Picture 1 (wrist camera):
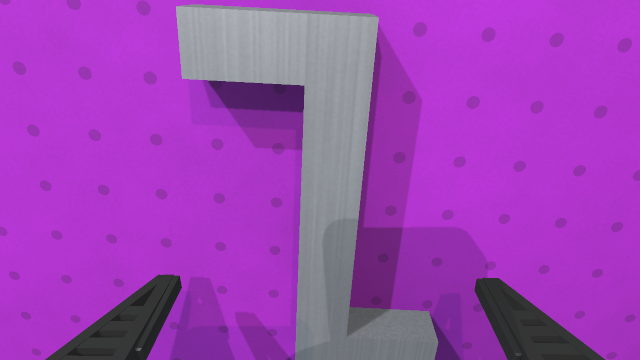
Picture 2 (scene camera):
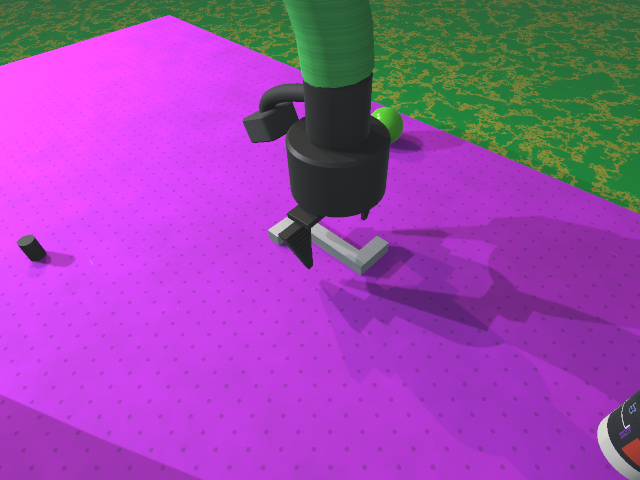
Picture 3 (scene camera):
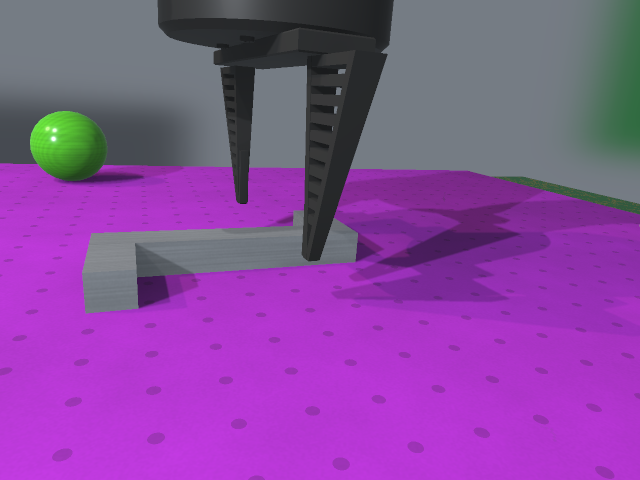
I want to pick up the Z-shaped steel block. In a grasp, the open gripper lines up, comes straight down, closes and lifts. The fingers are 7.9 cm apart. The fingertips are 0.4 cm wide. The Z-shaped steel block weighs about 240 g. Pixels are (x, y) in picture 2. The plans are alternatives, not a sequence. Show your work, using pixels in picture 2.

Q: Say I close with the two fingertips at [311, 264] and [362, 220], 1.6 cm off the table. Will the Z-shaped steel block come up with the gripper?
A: Way in: clear.
Between the pads: nothing. They close 0.3 cm short of it.
Answer: No.

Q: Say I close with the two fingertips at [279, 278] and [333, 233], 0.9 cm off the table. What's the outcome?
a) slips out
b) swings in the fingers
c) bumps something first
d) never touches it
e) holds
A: Way in: clear.
The fingers overlap it by 0.4 cm from their tips.
Width at the pads: 1.4 cm
Once gripped, the pads press on it head-on.
Weight: about 240 g
Center of mass: [327, 240], 0.0 cm horizontally from the middle of where it's gripped
The pads can hold that.
Answer: e

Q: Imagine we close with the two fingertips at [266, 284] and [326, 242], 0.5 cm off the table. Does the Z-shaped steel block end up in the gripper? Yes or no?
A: Way in: a finger hits the Z-shaped steel block at [325, 235].
Answer: No

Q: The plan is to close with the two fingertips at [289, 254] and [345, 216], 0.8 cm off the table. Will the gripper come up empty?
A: Way in: clear.
The fingers overlap it by 0.5 cm from their tips.
Width at the pads: 1.4 cm
Once gripped, the pads press on it head-on.
Weight: about 240 g
Center of mass: [327, 240], 1.2 cm horizontally from the middle of where it's gripped
The pads can hold that.
Answer: No

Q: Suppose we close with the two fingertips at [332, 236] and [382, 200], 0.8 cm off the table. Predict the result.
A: Way in: a finger hits the Z-shaped steel block at [333, 234].
Answer: A finger hits the Z-shaped steel block on the way in.
